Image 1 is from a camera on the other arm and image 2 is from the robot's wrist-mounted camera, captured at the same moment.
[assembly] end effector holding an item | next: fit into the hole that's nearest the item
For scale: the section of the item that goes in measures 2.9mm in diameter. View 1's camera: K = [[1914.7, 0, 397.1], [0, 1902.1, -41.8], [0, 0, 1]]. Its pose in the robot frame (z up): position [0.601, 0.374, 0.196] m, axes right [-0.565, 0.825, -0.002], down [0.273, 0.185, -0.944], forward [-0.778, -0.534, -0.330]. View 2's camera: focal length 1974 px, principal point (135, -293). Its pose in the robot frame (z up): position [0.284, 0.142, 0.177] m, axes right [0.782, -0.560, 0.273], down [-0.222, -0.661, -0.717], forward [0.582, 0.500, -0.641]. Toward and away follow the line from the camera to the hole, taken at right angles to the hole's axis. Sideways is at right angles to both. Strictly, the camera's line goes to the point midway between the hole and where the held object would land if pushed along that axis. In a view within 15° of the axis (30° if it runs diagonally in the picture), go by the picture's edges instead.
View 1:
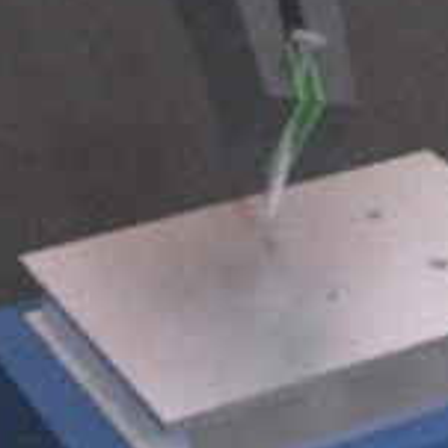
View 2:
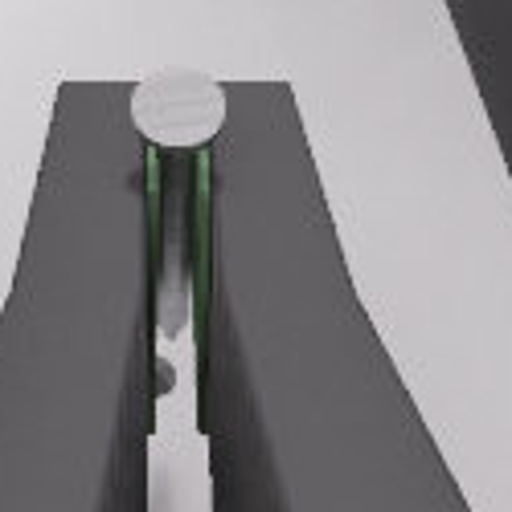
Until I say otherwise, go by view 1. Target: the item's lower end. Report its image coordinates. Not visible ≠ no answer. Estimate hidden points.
(266, 220)
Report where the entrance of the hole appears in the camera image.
(266, 243)
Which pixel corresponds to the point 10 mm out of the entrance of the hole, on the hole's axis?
(265, 193)
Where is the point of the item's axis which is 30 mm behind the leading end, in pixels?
(304, 58)
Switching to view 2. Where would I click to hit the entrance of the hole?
(154, 375)
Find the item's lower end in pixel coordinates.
(171, 339)
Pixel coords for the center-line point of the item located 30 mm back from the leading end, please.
(177, 137)
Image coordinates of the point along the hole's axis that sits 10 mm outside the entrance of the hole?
(190, 310)
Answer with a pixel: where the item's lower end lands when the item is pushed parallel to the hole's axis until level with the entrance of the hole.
(154, 370)
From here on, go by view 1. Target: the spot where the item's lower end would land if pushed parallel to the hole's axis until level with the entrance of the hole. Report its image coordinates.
(267, 245)
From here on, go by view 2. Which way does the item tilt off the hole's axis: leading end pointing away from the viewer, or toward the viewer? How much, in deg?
Away, 11°
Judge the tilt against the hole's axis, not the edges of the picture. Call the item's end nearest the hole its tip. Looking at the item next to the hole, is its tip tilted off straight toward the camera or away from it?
Its tip is tilted off away from the camera.
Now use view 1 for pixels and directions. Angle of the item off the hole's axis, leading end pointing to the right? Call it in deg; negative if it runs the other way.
-14
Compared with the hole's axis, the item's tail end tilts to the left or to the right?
Right
